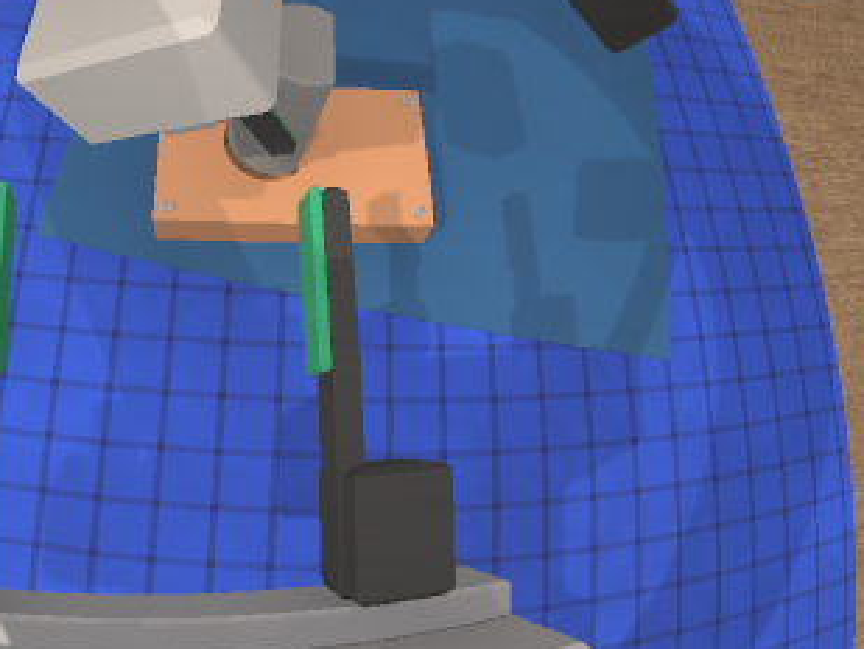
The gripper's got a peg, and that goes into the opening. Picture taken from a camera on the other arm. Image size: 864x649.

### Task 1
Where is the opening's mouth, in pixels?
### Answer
[269, 139]
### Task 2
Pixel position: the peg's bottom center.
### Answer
[271, 137]
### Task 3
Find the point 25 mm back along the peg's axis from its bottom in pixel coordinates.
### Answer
[284, 101]
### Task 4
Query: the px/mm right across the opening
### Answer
2.5
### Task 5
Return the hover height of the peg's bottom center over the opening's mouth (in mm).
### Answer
1.9
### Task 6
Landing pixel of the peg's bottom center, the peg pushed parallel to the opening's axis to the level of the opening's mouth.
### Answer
[270, 139]
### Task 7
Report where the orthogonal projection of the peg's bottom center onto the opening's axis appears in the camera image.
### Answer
[269, 137]
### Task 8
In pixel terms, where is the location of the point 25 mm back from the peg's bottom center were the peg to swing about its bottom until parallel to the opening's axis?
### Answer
[275, 102]
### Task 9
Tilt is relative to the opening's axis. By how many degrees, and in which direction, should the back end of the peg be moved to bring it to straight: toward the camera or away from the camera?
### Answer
3°, toward the camera
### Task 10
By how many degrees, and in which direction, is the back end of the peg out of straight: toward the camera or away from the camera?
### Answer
3°, away from the camera
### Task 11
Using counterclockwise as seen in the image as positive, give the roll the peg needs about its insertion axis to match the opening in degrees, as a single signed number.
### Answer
4
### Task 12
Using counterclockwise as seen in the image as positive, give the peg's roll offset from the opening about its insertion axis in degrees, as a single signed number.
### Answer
-4
